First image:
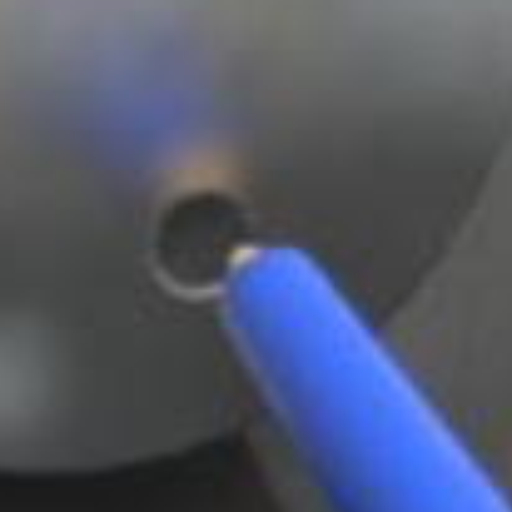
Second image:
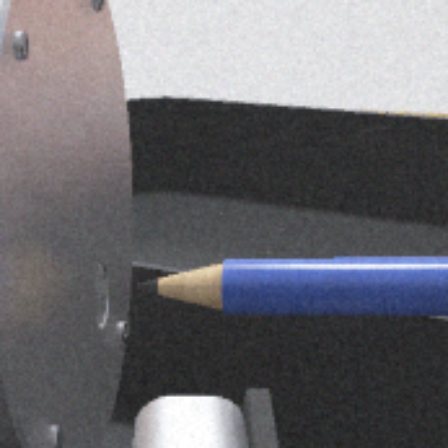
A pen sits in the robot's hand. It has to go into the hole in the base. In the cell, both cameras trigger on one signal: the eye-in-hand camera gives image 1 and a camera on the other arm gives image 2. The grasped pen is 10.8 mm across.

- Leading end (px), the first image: (237, 251)
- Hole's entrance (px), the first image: (203, 243)
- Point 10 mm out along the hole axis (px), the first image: (219, 267)
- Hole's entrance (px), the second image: (101, 294)
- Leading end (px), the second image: (138, 286)
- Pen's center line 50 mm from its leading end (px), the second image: (398, 286)
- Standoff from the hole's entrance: 6.8 mm
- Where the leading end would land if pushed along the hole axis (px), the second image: (104, 286)
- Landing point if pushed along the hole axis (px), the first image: (225, 234)
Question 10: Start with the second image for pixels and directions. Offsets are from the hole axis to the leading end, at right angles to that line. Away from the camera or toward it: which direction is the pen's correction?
Toward the camera.
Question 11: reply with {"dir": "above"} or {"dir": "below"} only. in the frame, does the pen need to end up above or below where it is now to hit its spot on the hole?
{"dir": "below"}
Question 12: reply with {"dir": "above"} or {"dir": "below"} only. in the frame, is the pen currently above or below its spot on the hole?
{"dir": "above"}
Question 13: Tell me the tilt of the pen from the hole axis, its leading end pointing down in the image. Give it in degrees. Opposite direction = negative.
0
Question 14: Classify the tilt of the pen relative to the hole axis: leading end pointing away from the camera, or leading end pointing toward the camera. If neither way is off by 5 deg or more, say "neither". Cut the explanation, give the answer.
neither
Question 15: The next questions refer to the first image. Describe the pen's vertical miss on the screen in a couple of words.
Too far up
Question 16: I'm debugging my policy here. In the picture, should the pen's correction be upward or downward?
Downward
